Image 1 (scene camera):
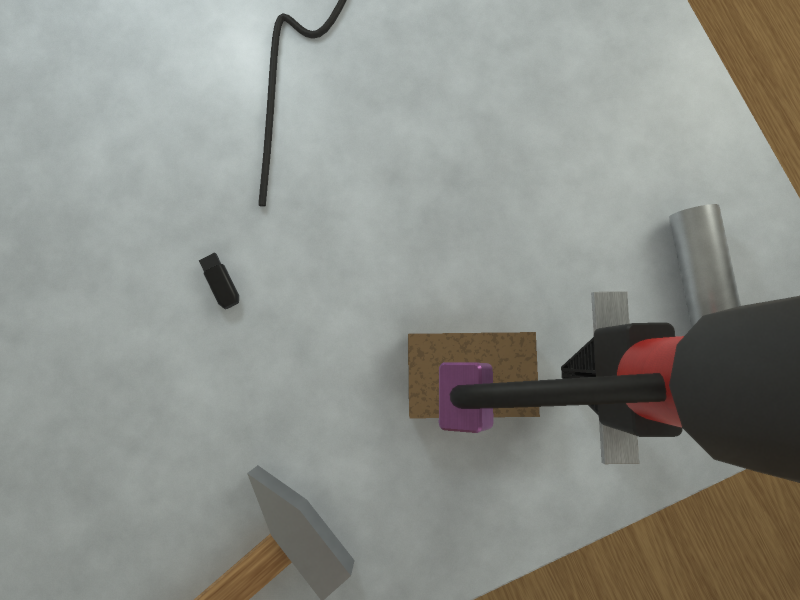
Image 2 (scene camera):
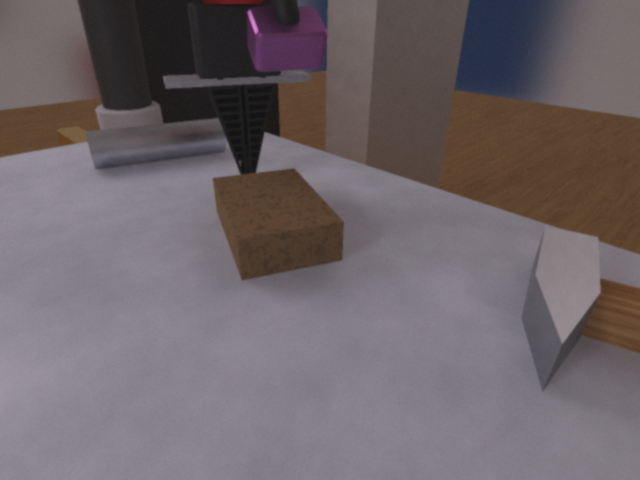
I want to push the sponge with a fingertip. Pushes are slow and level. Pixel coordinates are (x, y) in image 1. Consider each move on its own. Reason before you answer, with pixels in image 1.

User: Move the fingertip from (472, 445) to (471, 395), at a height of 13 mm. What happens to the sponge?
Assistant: Center of mass: (470, 374)
The line of the push goes through the center of mass.
That leaves almost no lever to turn it.
Answer: It slides along with almost no turn.

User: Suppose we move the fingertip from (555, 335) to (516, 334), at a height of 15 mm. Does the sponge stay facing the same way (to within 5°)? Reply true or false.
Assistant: Center of mass: (470, 374)
Looking along the push, its line passes 35 mm right of the center of mass.
Pushing on the right turns it counterclockwise.
Answer: false

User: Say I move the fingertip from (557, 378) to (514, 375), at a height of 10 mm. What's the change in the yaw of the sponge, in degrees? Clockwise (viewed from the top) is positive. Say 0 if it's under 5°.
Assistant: Center of mass: (470, 374)
Looking along the push, its line passes 1 mm right of the center of mass.
That leaves almost no lever to turn it.
Answer: 0

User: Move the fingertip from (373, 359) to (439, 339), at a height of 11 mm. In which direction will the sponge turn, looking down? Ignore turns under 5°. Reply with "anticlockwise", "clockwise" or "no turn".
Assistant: Center of mass: (470, 374)
Looking along the push, its line passes 37 mm left of the center of mass.
Pushing on the left turns it clockwise.
Answer: clockwise

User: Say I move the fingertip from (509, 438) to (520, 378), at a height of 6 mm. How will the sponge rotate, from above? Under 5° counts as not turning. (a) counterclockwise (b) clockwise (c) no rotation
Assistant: Center of mass: (470, 374)
Looking along the push, its line passes 45 mm right of the center of mass.
Pushing on the right turns it counterclockwise.
Answer: a

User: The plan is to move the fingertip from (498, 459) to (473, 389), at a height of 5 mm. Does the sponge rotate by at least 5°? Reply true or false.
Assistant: Center of mass: (470, 374)
Looking along the push, its line passes 1 mm left of the center of mass.
That leaves almost no lever to turn it.
Answer: false

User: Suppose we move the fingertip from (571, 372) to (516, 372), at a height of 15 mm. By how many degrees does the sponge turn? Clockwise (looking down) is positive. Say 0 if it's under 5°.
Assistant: Center of mass: (470, 374)
Looking along the push, its line passes 1 mm right of the center of mass.
That leaves almost no lever to turn it.
Answer: 0

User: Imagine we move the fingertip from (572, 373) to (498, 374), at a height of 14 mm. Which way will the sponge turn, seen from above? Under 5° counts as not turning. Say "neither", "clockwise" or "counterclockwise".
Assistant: Center of mass: (470, 374)
The line of the push goes through the center of mass.
That leaves almost no lever to turn it.
Answer: neither
